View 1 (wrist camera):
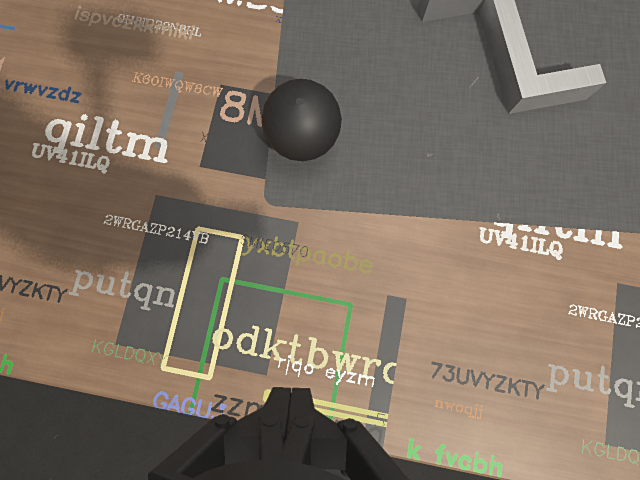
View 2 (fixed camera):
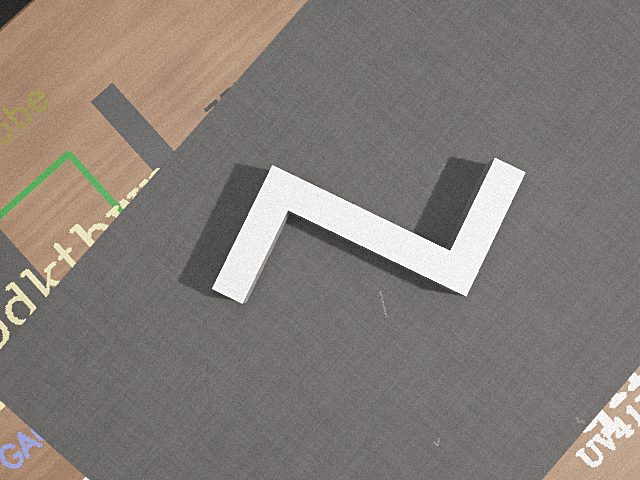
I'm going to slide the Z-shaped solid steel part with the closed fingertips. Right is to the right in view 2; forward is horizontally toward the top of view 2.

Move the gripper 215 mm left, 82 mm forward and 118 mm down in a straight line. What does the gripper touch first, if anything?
Nothing
